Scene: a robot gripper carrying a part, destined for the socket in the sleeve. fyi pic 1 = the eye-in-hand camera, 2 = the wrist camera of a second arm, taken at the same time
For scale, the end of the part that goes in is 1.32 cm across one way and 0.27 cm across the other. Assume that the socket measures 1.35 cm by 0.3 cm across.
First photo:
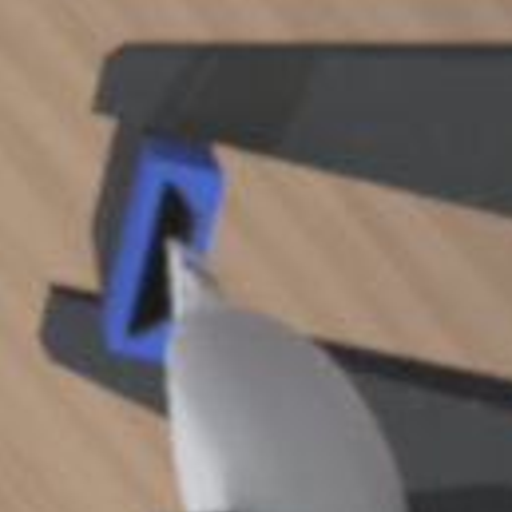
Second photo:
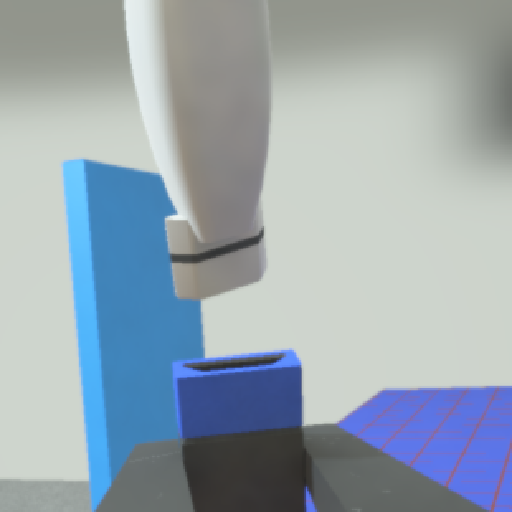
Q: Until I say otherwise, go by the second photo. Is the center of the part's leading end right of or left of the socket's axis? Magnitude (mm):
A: Left, 0.6 mm

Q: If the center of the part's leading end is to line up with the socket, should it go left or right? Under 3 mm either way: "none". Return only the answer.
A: none

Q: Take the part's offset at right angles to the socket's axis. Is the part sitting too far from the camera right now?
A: No

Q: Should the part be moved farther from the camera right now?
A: Yes

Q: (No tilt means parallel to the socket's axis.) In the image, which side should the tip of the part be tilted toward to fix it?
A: Left

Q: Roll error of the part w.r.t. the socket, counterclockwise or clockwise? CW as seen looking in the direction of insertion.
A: Counterclockwise

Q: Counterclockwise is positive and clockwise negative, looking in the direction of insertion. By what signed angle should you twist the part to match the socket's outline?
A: -19.2°

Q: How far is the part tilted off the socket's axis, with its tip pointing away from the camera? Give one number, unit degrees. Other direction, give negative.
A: +8.7

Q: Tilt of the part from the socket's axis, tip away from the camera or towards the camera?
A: Away
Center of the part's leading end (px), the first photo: (191, 312)
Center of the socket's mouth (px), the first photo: (165, 263)
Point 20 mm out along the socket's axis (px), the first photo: (183, 332)
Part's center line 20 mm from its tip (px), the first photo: (247, 415)
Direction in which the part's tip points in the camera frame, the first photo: [-0.15, -0.42, 0.90]
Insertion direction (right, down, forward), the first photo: [-0.02, -0.34, 0.94]
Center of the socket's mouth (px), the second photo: (235, 363)
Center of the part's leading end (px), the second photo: (226, 287)
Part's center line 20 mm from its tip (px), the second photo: (209, 132)
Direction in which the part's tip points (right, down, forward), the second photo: [0.15, 0.85, 0.51]
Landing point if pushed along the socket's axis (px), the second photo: (231, 367)
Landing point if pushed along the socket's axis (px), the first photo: (180, 275)
